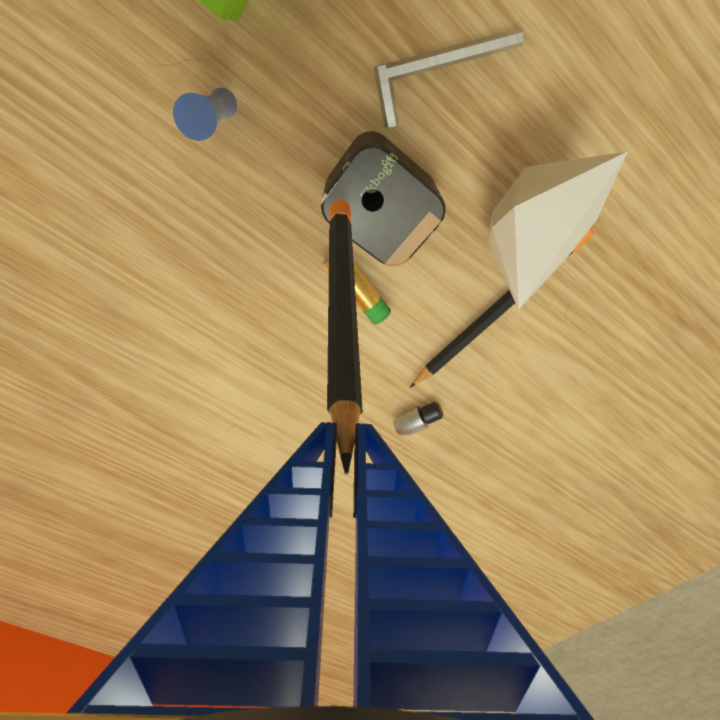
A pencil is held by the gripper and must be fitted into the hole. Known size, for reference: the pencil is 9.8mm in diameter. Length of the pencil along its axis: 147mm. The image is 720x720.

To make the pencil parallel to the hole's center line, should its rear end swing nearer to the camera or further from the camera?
nearer

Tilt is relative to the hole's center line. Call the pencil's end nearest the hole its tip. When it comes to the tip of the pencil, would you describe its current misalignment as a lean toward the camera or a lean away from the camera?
Toward

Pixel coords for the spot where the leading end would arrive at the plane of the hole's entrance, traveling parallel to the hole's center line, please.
[340, 203]

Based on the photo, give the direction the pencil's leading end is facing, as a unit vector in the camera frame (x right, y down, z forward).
[-0.04, -0.67, 0.74]

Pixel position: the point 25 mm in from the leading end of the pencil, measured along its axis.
[340, 234]

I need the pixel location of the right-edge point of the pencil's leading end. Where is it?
[348, 208]

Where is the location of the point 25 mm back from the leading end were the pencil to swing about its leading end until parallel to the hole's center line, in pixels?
[337, 226]

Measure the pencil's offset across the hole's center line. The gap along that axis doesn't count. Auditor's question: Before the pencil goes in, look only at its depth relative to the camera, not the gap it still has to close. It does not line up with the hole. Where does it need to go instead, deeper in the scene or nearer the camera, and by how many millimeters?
Nearer the camera, 2.1 mm

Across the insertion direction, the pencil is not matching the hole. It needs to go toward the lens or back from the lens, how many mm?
Toward the lens, 2.1 mm.

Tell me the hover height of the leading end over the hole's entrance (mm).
7.6

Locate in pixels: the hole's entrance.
[372, 200]

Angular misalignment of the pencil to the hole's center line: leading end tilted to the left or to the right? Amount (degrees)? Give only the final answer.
3 degrees left

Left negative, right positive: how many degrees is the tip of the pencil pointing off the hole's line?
-3°
